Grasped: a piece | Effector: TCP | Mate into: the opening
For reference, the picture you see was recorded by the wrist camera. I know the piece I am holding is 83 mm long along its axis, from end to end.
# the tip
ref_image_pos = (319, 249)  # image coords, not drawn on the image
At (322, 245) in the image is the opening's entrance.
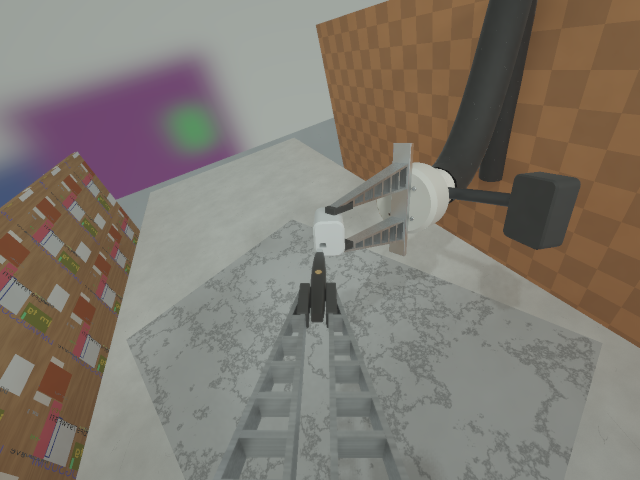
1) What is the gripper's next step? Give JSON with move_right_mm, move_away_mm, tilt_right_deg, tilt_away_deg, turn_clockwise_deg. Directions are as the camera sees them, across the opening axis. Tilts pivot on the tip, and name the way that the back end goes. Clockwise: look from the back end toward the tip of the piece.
{"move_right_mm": 2.2, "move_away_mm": 1.0, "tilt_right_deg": 0, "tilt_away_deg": 0, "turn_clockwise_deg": -2}

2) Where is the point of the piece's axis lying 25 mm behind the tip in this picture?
(319, 264)

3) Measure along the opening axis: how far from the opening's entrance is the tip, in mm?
10.0 mm

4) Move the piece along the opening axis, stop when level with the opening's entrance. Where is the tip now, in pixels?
(320, 244)
